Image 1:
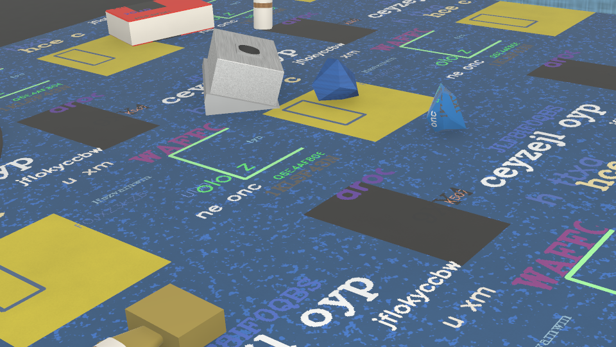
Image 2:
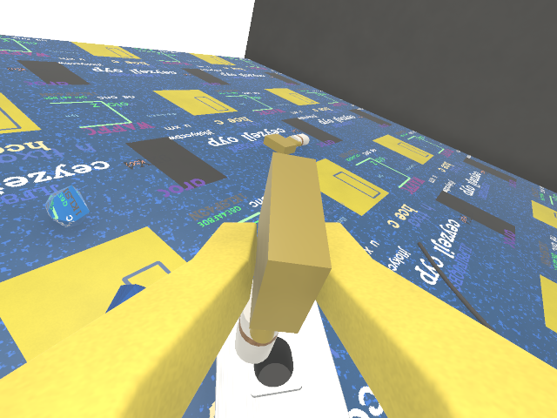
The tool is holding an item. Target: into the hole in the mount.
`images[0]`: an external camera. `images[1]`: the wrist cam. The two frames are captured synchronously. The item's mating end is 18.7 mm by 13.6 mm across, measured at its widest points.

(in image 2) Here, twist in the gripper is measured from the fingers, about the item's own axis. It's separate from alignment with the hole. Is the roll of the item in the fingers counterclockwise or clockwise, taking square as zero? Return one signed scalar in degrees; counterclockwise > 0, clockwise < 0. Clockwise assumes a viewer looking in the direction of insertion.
-1
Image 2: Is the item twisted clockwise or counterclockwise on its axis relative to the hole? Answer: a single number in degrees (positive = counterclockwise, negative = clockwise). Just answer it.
-8
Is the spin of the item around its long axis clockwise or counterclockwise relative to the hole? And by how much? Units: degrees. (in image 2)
clockwise, 8 deg
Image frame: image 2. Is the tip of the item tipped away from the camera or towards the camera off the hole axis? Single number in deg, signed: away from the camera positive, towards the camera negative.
8
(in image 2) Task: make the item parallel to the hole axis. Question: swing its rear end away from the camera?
yes
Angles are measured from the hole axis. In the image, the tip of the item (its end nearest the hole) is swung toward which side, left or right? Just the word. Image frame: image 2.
left
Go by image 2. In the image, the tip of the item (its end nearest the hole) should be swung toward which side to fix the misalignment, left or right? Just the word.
right
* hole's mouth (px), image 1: [249, 49]
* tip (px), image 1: [263, 27]
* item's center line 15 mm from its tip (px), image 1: [263, 7]
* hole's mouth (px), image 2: [273, 359]
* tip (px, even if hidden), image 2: [253, 338]
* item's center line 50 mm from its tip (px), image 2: [279, 256]
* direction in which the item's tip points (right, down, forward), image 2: [-0.19, 0.73, 0.66]
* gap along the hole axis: 18.3 mm
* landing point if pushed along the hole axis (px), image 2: [257, 362]
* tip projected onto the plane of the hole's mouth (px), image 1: [257, 51]
